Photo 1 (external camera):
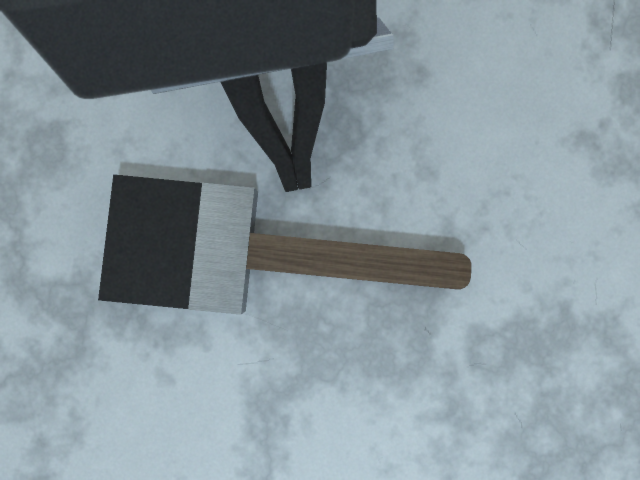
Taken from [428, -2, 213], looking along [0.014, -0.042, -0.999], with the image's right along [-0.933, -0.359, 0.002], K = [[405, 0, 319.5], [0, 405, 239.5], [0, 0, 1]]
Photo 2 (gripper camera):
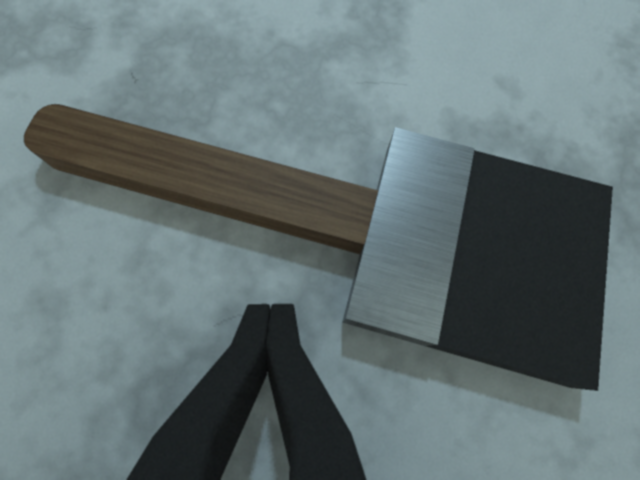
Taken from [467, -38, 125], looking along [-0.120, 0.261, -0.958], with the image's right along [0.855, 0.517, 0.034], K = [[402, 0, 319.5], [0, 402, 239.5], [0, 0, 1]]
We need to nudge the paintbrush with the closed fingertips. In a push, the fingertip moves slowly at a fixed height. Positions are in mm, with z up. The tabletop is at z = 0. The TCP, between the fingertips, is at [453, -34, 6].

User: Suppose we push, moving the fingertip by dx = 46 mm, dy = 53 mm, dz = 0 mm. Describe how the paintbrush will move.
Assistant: It slides, and turns counterclockwise by about 25° (seen from above).
